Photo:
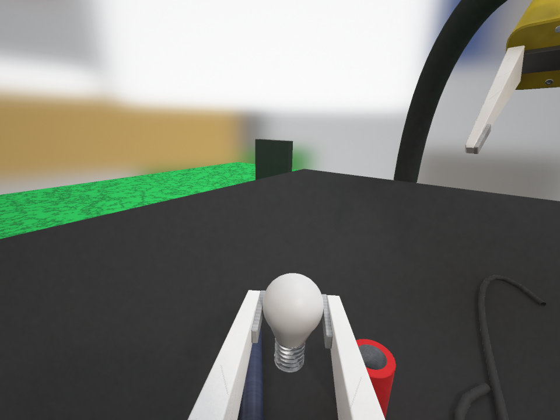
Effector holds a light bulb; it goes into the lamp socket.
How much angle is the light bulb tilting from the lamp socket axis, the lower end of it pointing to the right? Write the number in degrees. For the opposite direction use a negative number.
-1

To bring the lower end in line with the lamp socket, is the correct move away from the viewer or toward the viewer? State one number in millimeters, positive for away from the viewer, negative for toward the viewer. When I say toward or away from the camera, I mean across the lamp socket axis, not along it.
18.6

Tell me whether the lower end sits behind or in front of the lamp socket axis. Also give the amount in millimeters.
18.6 mm in front

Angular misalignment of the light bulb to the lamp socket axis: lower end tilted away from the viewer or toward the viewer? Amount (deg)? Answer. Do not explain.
3° toward

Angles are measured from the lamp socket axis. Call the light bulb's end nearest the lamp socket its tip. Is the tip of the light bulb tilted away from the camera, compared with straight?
No

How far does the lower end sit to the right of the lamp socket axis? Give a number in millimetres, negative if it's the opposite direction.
-37.7
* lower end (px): [288, 361]
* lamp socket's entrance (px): [370, 356]
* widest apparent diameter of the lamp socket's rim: 34 px
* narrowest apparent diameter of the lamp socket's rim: 22 px
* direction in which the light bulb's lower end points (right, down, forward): [-0.05, 0.96, 0.26]
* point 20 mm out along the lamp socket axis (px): [376, 323]
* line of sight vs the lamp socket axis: 46°
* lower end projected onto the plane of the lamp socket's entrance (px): [288, 369]
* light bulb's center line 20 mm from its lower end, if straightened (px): [290, 325]
